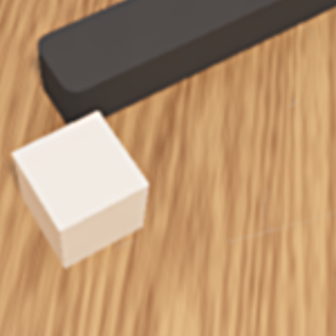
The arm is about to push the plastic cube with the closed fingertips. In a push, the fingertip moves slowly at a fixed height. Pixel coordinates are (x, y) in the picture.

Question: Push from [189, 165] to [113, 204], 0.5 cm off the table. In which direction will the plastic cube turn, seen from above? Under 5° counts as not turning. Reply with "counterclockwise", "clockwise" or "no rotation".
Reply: clockwise
